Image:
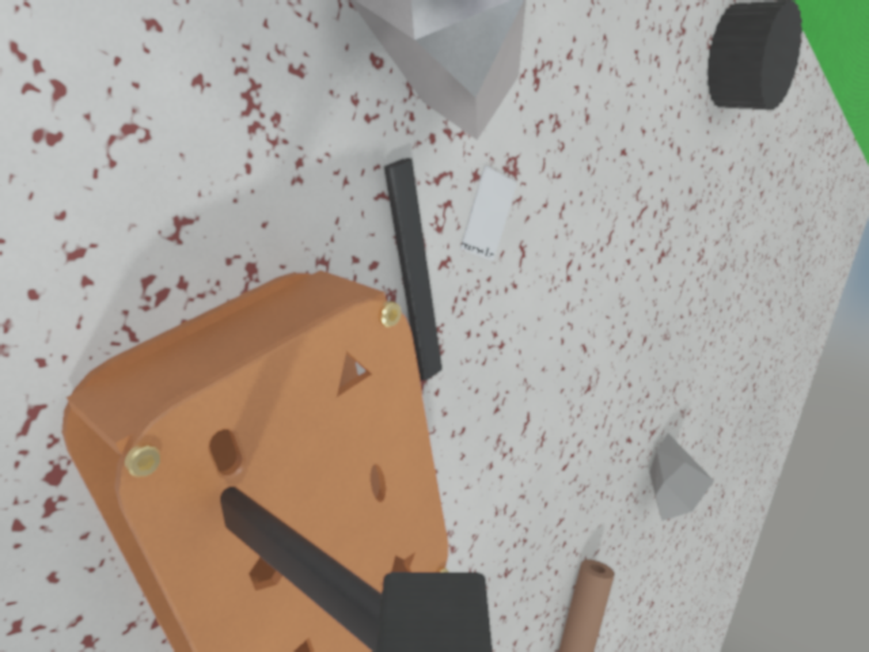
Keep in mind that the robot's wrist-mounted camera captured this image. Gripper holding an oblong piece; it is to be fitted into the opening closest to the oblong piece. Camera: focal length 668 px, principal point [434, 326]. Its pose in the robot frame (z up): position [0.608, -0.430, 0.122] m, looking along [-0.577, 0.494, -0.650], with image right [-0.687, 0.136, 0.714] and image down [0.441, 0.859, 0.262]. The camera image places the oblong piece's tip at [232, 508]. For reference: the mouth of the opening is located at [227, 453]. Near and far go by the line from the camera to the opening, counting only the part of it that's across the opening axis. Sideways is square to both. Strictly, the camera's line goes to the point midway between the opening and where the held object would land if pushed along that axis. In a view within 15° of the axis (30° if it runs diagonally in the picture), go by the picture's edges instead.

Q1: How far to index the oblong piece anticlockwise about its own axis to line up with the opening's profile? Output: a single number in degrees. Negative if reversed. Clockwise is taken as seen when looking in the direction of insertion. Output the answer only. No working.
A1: +11

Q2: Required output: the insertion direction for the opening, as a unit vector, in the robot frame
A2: [0.00, 0.00, -1.00]

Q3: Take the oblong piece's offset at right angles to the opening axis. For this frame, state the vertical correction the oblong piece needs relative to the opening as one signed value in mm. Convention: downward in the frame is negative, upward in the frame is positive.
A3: +6.5 mm

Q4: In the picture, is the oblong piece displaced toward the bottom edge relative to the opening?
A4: Yes

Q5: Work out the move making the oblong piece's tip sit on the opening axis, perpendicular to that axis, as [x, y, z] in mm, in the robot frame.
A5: [-4.2, -6.9, 0.0]

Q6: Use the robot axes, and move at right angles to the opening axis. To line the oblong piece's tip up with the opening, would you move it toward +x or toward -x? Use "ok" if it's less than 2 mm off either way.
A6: -x

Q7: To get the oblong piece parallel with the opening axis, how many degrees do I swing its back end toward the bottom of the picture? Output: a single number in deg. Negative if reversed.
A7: +1

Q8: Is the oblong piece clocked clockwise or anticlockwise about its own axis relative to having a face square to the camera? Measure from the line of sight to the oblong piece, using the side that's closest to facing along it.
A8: Clockwise

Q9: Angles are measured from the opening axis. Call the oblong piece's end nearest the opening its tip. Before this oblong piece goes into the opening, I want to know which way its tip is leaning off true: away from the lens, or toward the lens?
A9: Away from the lens

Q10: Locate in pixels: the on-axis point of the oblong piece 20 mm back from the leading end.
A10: [293, 556]

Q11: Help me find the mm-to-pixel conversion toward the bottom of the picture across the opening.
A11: 6.0

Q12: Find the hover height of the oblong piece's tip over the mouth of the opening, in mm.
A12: 4.7

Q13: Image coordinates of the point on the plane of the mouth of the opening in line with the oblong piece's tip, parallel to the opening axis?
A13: [218, 496]
